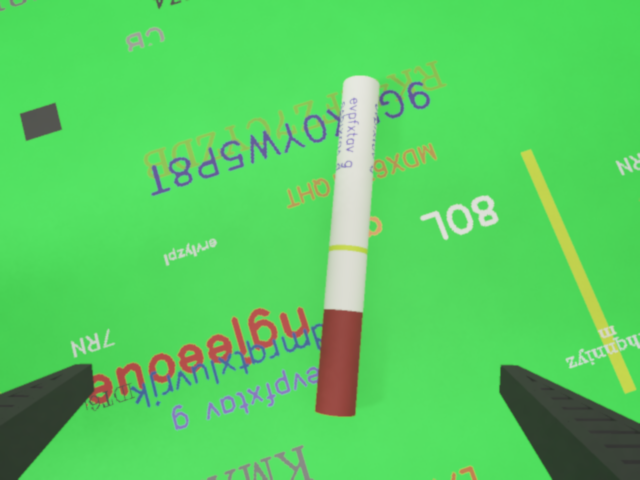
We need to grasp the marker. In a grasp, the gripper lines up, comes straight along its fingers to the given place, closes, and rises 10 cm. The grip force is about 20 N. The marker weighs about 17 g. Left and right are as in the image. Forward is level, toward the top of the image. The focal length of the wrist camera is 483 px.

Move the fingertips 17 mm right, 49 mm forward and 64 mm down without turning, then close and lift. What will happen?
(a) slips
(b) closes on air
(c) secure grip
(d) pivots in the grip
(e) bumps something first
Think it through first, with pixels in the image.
Open fingertips: [218, 241] and [480, 240]
Their height above the table: 11 mm
Way in: clear.
The fingers overlap it by 7 mm from their tips.
Width at the pads: 15 mm
Once gripped, the pads press on it about 15° from head-on.
Weight: about 17 g
Center of mass: [349, 239]
The pads can hold that.
Answer: c
